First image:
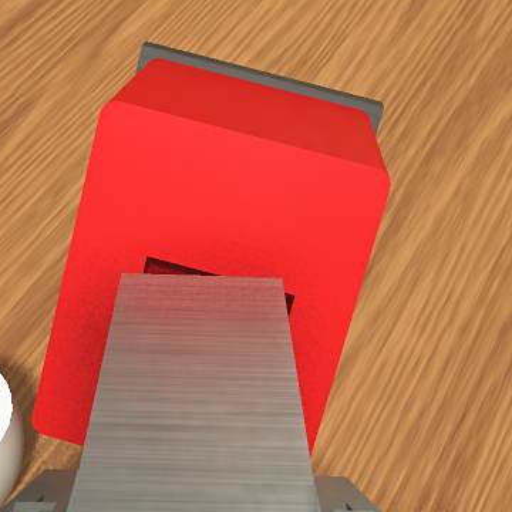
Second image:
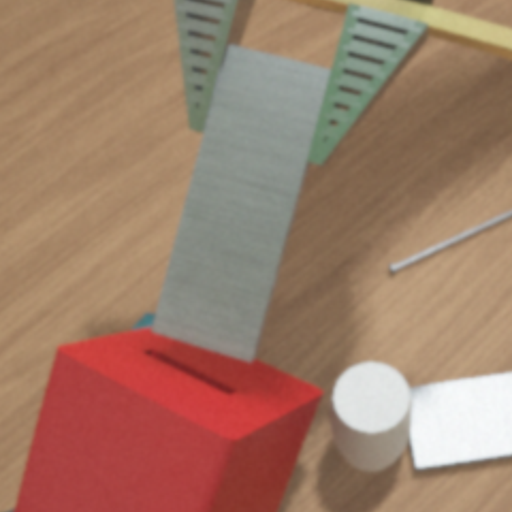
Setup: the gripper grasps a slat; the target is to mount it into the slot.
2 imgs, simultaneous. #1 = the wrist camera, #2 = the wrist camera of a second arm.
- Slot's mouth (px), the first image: (216, 291)
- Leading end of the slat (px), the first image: (201, 291)
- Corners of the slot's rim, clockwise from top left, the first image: (147, 256), (295, 295), (286, 326), (139, 287)
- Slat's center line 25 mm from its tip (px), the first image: (199, 360)
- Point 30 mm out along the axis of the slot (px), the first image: (201, 359)
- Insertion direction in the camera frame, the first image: [0.09, -0.20, 0.98]
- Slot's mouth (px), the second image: (189, 371)
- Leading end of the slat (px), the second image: (203, 345)
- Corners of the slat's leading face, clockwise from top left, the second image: (151, 332), (157, 329), (255, 359), (251, 362)
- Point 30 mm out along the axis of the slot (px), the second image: (221, 278)
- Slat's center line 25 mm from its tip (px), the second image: (225, 263)
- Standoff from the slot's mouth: 1.0 cm
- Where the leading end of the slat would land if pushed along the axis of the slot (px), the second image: (192, 377)
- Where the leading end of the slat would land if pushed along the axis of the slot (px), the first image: (206, 271)
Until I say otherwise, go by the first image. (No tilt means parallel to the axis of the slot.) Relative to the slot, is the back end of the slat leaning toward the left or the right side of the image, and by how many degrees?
Toward the right side, 6 degrees
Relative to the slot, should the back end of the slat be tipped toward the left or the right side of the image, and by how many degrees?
Toward the left side, 6 degrees
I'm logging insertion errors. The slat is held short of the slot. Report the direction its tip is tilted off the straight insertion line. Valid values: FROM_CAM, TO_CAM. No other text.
TO_CAM
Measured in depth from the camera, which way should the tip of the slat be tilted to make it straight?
Away from the camera
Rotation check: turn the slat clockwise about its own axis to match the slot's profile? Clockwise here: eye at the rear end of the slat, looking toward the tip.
Yes
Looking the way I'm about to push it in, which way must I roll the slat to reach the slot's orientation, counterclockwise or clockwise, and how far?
Clockwise, 12°.
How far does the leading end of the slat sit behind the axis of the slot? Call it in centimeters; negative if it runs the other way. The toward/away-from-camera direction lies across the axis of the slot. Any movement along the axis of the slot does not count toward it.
-0.4
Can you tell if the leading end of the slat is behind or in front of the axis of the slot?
In front
